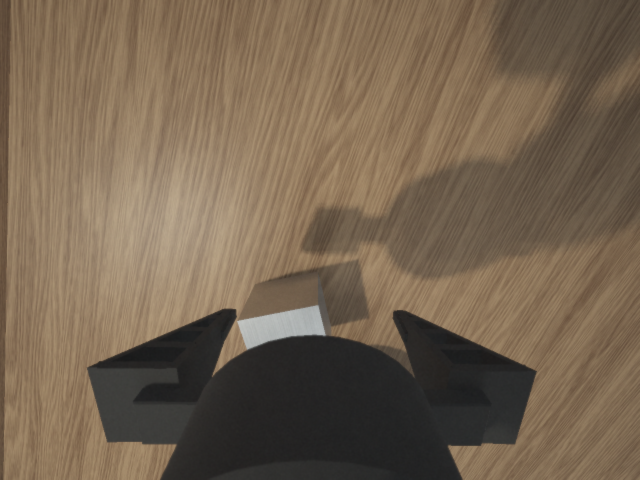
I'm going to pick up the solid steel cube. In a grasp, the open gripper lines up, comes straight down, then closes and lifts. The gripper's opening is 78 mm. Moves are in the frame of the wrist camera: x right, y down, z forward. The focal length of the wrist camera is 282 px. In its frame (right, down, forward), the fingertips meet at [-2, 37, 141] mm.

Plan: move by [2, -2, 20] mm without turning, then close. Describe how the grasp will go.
A finger catches its edge, and pushes it aside.

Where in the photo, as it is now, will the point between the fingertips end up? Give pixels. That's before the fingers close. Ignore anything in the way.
[318, 301]

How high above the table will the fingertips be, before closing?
41 mm
